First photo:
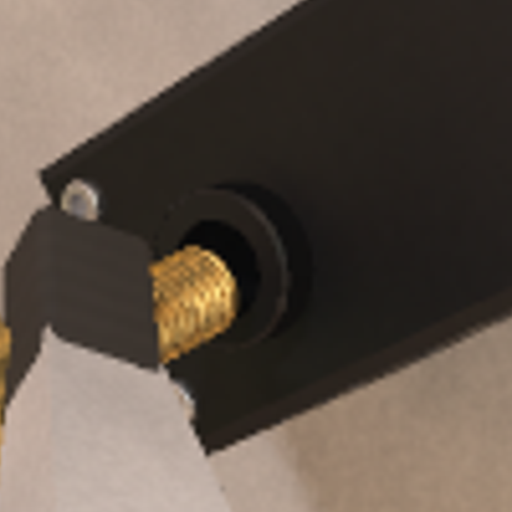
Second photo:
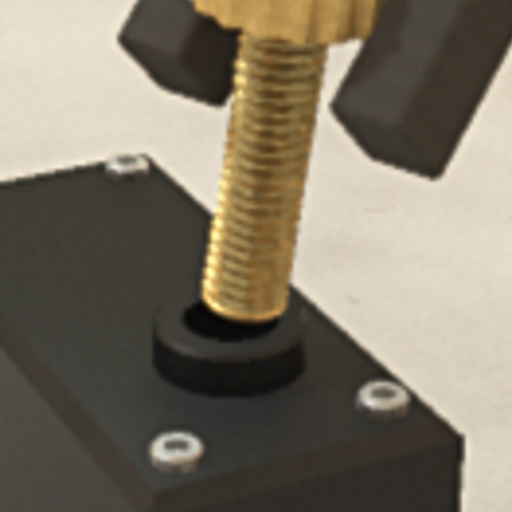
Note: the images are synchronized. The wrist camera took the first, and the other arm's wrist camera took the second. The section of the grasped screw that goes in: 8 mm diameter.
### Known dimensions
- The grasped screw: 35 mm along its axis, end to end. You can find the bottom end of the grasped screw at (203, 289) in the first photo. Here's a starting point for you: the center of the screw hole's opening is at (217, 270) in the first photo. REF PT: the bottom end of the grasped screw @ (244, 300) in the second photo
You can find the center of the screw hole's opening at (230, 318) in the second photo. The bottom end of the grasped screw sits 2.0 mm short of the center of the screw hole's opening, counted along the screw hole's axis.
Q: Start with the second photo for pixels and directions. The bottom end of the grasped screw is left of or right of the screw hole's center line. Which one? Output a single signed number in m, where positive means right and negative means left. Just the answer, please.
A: 0.0013
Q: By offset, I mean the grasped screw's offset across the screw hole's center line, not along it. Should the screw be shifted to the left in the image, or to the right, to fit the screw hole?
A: It should be shifted to the left.
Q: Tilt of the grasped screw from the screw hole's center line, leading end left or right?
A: Left
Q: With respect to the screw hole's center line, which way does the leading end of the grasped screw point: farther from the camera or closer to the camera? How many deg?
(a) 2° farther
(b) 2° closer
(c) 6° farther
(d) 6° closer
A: a
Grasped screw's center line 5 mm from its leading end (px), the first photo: (168, 307)
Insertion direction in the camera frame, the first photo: [0.62, -0.19, 0.76]
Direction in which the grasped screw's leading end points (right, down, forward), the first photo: [0.63, -0.30, 0.71]
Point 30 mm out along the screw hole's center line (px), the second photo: (233, 9)
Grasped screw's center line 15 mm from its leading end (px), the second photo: (267, 154)
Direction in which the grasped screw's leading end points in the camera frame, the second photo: [-0.13, 0.84, 0.53]
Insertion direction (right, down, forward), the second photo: [0.00, 0.87, 0.50]
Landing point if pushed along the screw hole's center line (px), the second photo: (244, 319)
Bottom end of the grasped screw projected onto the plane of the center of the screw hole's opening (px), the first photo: (216, 284)
